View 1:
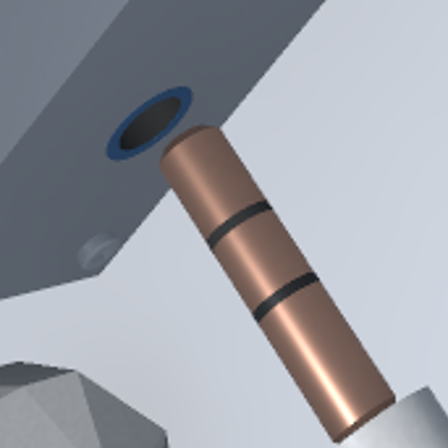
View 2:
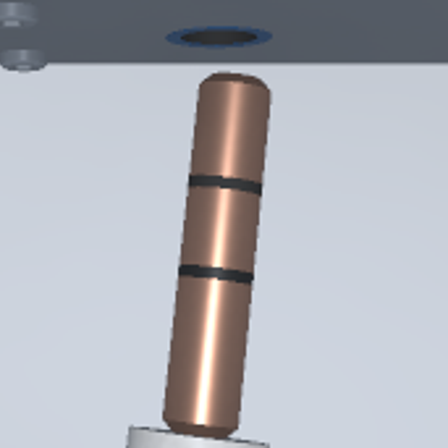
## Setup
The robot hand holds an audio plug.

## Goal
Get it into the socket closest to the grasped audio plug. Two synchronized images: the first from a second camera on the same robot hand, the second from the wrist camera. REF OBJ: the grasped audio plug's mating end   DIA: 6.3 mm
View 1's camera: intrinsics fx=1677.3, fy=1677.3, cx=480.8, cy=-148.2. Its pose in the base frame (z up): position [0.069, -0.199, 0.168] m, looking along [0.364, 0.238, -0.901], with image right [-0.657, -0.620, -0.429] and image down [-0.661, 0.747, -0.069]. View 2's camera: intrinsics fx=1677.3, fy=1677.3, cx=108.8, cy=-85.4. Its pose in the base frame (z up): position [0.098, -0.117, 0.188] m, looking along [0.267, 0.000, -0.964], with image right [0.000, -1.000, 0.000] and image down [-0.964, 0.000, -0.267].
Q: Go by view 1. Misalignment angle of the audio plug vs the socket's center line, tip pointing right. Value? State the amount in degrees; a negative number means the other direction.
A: 6

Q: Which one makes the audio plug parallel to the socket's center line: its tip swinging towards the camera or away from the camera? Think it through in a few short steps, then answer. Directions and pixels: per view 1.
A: If it were straight, the audio plug would be seen about 69° from end-on
It's seen about 73° from end-on
Its tail end leans 73 - 69 = 4° away from the camera, so its tip points towards the camera
=> away

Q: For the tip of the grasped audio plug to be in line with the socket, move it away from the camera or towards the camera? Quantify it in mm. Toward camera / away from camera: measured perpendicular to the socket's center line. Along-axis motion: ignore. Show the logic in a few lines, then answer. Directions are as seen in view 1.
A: View 1: tip at (184, 140), socket at (149, 123)
View 2: tip at (236, 77), socket at (218, 37)
Let g be the gap along the axis, d the offset away from view 1's camera, and s the offset to the right in view 1
s ≈ 1.4 mm
In view 1 it looks 3.1 mm out along the axis: 0.93 g + 0.37 d = 3.1
In view 2 it looks 1.5 mm across the axis (right is positive): -0.56 d + 0.83 s = 1.5
Solving: g = 3.6 mm, d = -0.6 mm
=> away, 0.6 mm

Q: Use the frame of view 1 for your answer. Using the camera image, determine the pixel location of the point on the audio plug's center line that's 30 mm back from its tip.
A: (371, 429)

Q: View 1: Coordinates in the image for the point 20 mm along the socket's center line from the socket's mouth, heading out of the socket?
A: (286, 291)

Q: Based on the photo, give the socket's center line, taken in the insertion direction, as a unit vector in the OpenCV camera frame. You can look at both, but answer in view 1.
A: [-0.66, -0.66, 0.36]

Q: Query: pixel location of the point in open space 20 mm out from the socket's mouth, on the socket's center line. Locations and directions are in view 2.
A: (223, 270)

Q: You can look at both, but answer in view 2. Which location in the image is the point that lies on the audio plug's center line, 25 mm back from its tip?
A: (205, 373)

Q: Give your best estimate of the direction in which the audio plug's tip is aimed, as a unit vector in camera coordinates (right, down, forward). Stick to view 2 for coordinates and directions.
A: [0.12, -0.96, 0.26]

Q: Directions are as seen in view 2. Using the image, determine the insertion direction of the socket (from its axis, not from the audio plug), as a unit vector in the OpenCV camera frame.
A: [0.00, -0.96, 0.27]

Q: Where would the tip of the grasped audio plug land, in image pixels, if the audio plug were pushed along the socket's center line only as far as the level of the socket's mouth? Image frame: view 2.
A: (235, 37)

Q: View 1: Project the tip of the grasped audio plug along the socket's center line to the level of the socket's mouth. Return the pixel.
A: (161, 111)

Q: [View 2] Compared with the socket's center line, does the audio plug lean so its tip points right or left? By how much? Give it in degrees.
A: right, 7 deg

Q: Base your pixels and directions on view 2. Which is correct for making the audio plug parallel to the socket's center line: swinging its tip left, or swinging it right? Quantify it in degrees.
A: left, 7 deg
